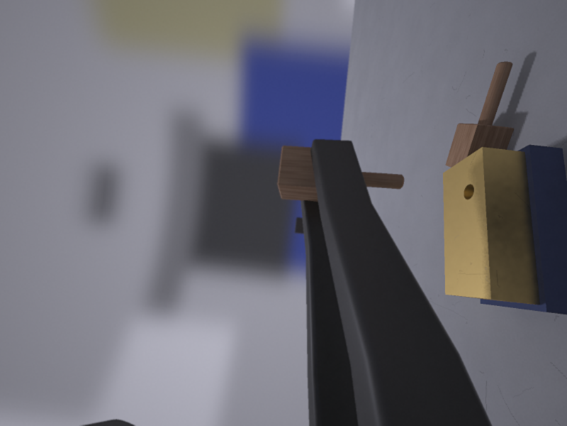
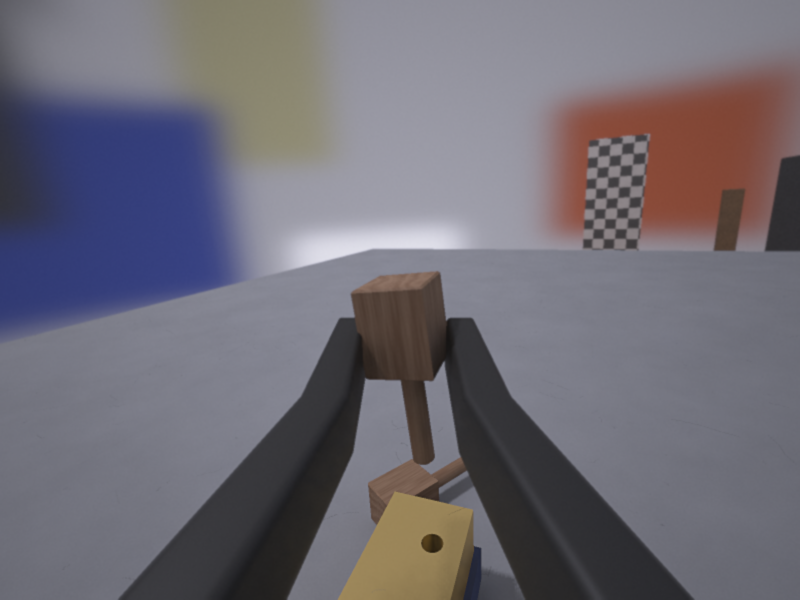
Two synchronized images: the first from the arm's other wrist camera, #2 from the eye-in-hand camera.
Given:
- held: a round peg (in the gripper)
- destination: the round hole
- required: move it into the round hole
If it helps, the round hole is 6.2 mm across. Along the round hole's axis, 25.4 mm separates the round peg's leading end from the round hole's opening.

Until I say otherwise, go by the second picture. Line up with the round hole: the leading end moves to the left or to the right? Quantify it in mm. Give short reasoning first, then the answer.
Leading end at [424, 459], round hole at [432, 543]
Gap along the axis ≈ 25.4 mm
Pushed straight in, it lands at [428, 536]
Its miss has a component of 3.7 px to the left
Scale that way ≈ 3.58 px/mm
Offset = 3.7 / 3.58 = 1.0 mm
So: Right, 1.0 mm
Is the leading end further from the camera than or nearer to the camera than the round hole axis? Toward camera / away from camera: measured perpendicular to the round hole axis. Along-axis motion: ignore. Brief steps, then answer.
The second picture: leading end at [424, 459], round hole at [432, 543]
The first picture: leading end at [402, 181], round hole at [468, 191]
Let g be the gap along the axis, d the offset away from the second picture's camera, and s the offset to the right in the second picture
s ≈ -1.0 mm
In the second picture it looks 18.8 mm out along the axis: 0.68 g + 0.73 d = 18.8
In the first picture it looks -0.9 mm across the axis (down is positive): -0.75 d - 0.67 s = -0.9
Solving: g = 25.4 mm, d = 2.1 mm
So: Further
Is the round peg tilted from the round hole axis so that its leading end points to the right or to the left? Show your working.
Leading end at [424, 459]
30 mm back along its center line: [408, 354]
If it were straight, that would be at [418, 354]
The difference has a component of 10.2 px to the left
At about 4.06 px/mm, that's 10.2 / 4.06 = 2.5 mm
Its rear end leans asin(2.5 / 30) = 5° that way, so its leading end points to the right
So: Right
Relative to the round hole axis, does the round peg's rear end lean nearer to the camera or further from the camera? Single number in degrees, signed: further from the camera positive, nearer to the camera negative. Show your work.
Leading end at [424, 459]
30 mm back along its center line: [408, 354]
If it were straight, that would be at [418, 354]
The difference has a component of 0.6 px further from the camera
At about 1.6 px/mm, that's 0.6 / 1.6 = 0.4 mm
Its rear end leans asin(0.4 / 30) = 1° that way, so its leading end points nearer to the camera
So: +1
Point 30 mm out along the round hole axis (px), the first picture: [392, 183]
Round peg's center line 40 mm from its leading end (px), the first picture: [302, 175]
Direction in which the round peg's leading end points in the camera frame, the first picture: [0.99, 0.08, -0.09]
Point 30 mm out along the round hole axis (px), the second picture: [427, 449]
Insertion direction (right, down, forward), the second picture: [0.06, 0.97, 0.25]
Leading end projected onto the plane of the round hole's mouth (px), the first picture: [465, 189]
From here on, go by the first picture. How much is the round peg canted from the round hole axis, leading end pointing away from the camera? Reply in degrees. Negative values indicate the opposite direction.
-4
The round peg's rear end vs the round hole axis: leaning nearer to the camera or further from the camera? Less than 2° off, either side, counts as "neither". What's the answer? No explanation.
Further
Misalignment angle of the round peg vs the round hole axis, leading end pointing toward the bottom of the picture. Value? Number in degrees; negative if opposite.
-3
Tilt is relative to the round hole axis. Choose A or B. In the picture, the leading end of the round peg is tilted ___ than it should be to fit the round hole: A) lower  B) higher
B
